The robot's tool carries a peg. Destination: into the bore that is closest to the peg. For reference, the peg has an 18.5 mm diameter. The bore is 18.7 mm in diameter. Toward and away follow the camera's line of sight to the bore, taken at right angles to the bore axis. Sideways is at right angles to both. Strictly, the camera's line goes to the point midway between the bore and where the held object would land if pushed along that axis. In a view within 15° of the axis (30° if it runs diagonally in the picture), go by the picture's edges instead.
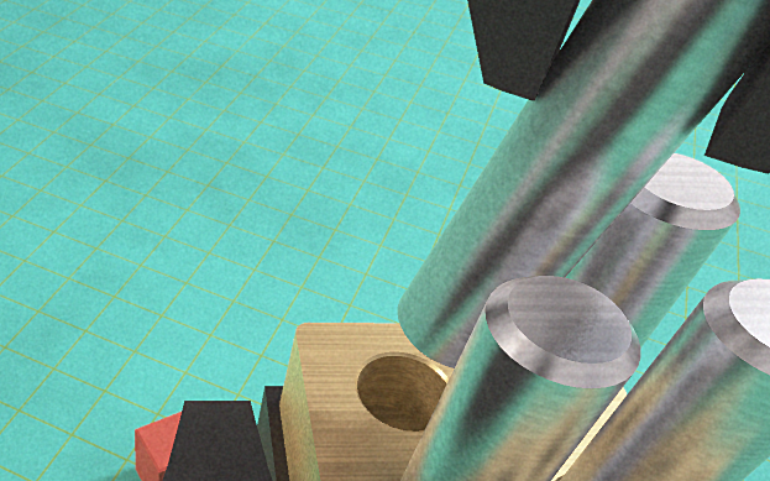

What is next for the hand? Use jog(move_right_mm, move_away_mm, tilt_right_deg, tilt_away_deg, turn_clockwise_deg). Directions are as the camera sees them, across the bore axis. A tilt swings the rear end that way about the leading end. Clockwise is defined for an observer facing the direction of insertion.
jog(-2.1, 2.4, -10, -1, 0)
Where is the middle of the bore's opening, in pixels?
(405, 390)
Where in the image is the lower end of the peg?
(442, 332)
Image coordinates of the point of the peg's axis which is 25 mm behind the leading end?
(521, 228)
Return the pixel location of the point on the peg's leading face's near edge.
(431, 359)
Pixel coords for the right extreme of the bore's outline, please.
(451, 409)
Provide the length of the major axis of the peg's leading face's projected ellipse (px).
86
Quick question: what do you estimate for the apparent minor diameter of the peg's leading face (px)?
56
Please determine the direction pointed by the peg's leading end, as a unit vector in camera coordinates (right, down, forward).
[-0.23, 0.60, 0.77]
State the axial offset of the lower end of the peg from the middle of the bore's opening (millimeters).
19.9
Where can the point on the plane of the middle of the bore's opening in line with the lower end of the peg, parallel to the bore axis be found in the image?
(412, 402)
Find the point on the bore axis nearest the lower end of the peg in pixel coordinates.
(434, 319)
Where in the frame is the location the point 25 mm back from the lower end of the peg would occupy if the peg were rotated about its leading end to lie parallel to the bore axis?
(493, 217)
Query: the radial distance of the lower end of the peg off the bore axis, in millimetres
3.2
